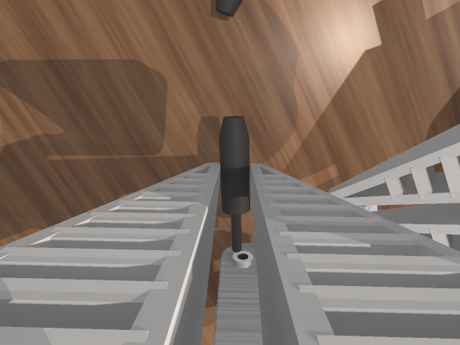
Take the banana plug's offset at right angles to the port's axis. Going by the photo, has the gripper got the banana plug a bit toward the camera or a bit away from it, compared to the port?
A bit away from the camera, 1.4 mm.
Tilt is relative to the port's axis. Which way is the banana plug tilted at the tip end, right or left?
Right
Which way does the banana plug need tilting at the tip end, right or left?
Left
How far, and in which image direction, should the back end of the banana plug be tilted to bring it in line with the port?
2° to the right
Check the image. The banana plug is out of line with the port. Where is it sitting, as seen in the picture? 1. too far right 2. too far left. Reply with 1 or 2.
2
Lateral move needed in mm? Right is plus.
2.5 mm
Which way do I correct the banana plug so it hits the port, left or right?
right
